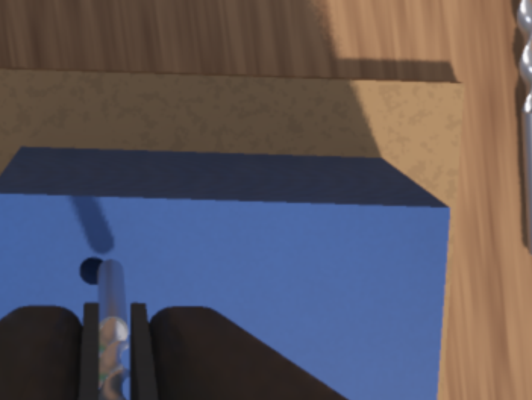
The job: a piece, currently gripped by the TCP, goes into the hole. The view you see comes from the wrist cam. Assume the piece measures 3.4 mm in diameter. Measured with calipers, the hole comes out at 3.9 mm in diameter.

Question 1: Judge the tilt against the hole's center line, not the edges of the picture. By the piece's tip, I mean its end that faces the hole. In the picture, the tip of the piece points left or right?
left

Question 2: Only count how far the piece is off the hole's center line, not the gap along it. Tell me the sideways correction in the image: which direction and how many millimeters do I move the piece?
Left, 2 mm

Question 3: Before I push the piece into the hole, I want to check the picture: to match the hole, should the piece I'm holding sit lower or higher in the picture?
lower
